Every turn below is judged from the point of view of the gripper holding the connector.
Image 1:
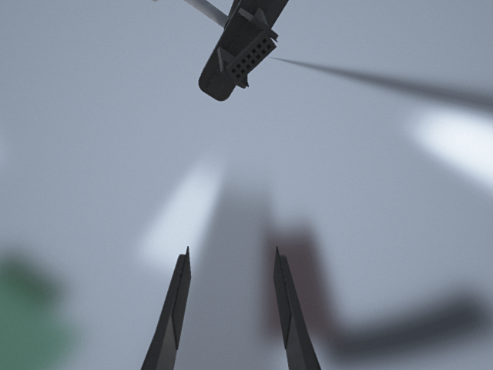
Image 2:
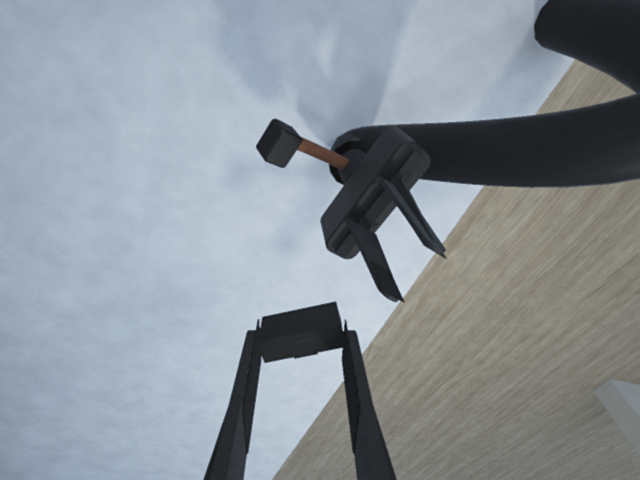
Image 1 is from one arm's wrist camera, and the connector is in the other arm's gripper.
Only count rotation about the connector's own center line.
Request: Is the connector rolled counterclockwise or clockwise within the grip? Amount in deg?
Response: 15° counterclockwise
